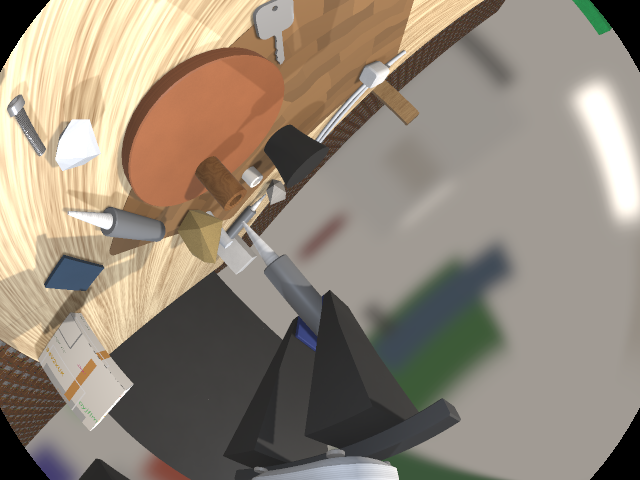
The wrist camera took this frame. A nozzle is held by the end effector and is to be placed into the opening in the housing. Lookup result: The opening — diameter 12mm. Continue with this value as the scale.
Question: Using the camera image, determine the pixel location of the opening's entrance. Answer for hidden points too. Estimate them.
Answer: [235, 200]

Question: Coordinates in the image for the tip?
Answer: [242, 222]

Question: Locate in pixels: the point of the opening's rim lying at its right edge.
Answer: [241, 194]

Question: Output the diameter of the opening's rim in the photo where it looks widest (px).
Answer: 16 px

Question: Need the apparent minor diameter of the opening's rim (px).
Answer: 5 px

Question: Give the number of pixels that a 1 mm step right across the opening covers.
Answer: 1.3

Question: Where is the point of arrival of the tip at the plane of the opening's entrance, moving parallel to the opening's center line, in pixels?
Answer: [226, 203]

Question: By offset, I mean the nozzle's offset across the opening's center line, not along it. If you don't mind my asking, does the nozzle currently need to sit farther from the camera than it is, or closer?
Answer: farther

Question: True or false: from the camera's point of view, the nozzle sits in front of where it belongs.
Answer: True

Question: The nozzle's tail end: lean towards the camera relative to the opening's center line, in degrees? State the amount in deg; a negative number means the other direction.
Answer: 9
